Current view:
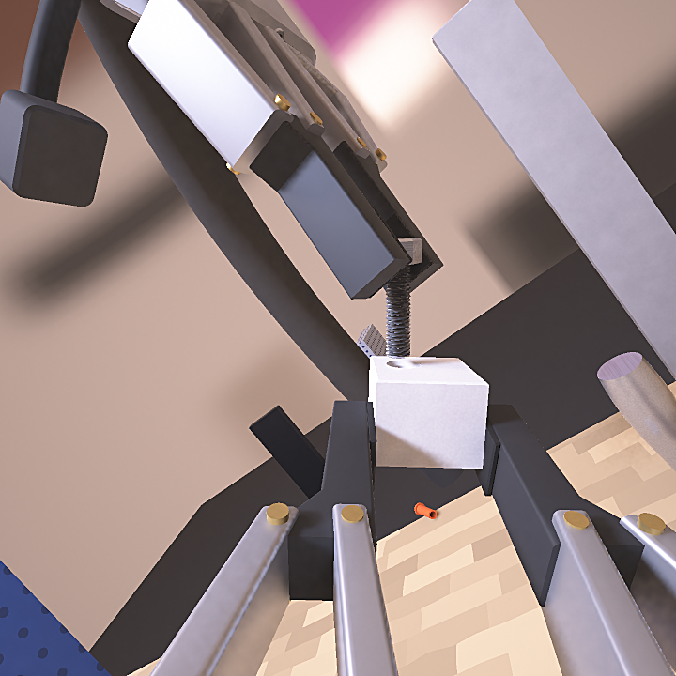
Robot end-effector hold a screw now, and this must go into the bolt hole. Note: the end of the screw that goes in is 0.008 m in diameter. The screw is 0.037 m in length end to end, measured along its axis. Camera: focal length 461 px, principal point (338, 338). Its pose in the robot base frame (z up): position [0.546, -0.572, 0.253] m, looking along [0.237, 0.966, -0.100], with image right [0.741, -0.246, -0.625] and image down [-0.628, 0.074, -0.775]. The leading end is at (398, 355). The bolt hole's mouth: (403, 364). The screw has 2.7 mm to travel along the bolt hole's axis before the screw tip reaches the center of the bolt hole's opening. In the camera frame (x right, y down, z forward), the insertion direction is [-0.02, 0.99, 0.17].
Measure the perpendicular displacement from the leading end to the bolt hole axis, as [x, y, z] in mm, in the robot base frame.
[0.7, -1.6, -1.1]
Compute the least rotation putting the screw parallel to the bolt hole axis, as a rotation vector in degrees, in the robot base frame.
[-2, 4, 3]
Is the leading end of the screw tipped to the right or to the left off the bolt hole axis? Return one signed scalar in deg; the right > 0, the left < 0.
2
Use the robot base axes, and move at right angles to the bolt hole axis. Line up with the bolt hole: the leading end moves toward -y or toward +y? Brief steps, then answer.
Move to the right ≈ 1.8 mm, along [0.67, -0.37, -0.64]
Move further from the camera ≈ -1.0 mm, along [0.44, 0.90, -0.06]
y: 1.8 × -0.37 + -1.0 × 0.9 = -1.6 mm
Final answer: -y
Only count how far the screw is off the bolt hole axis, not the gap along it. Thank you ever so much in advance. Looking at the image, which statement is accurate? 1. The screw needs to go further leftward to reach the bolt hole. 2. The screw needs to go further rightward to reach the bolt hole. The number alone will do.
2
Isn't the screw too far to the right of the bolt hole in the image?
No
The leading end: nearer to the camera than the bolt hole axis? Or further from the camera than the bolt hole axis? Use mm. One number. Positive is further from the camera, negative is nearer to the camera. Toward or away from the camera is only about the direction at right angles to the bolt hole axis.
1.0
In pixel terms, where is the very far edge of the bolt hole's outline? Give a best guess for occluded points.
(403, 361)
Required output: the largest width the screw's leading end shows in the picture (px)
24 px
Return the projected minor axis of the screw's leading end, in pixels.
7 px
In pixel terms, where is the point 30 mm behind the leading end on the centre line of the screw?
(398, 260)
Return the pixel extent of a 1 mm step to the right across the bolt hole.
3.2
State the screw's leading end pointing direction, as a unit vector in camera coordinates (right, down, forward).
[0.03, 0.97, 0.24]
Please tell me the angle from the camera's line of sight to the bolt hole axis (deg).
77°
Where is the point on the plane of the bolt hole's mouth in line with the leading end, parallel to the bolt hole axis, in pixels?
(397, 363)
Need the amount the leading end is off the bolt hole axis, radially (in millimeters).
2.1 mm
